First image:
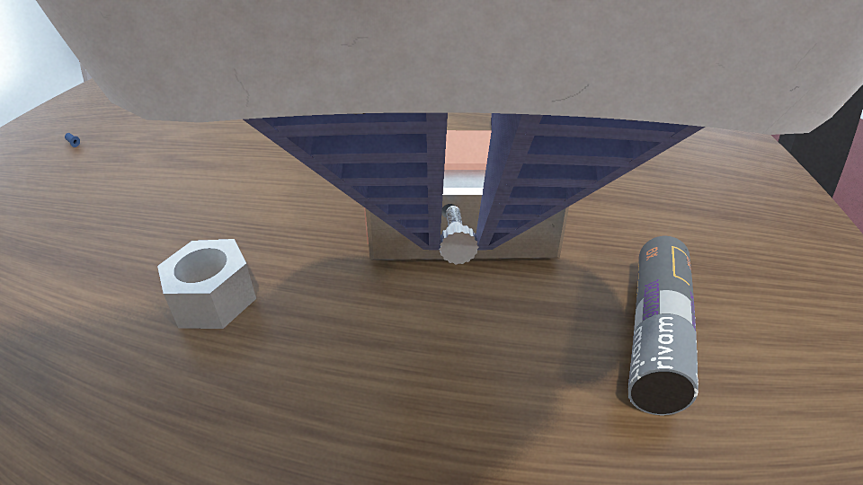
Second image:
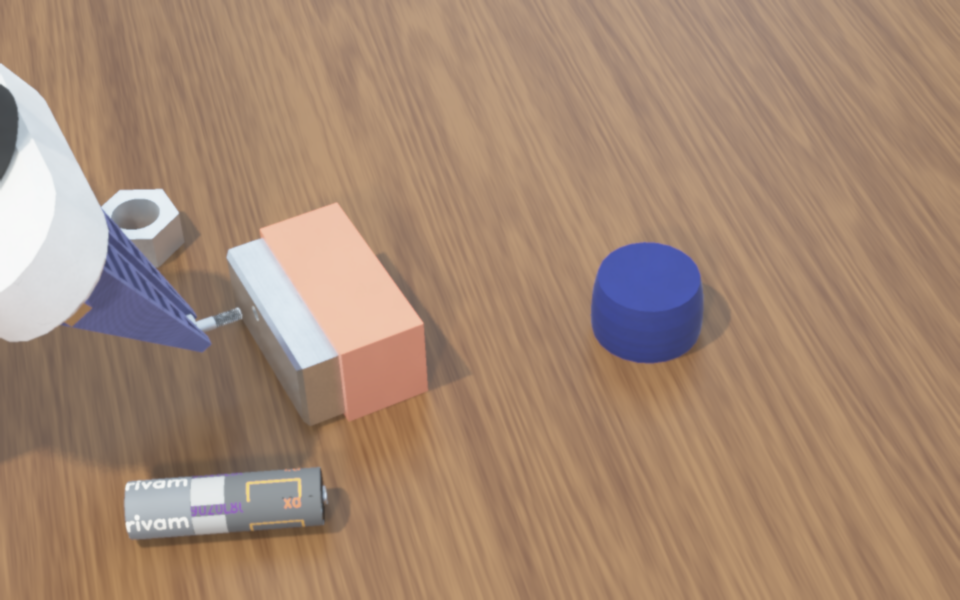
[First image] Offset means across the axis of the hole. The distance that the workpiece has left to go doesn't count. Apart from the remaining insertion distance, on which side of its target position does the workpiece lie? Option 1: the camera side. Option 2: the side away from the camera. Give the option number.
1
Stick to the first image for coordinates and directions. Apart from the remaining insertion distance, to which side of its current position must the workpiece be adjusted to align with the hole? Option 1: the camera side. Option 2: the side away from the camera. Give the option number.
2
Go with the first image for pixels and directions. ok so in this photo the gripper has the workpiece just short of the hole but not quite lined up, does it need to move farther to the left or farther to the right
farther to the left
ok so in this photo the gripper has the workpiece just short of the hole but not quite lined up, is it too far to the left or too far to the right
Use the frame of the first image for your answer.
too far to the right
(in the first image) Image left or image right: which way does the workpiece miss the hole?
Image right
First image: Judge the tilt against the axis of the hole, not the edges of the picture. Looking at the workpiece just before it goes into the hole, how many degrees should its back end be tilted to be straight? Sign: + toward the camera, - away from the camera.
-2°
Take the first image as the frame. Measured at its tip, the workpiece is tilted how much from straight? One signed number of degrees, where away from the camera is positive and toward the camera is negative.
+2°
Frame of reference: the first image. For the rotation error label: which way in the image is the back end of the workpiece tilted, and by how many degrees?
Right, 2°
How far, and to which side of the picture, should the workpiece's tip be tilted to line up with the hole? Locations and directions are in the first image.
2° to the right
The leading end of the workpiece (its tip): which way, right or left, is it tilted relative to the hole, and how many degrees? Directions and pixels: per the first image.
Left, 2°
